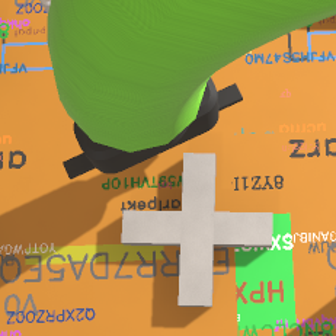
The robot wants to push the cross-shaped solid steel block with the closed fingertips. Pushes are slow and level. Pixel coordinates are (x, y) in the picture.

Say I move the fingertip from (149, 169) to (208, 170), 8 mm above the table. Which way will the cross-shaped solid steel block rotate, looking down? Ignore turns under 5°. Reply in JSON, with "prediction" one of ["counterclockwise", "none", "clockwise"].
{"prediction": "clockwise"}
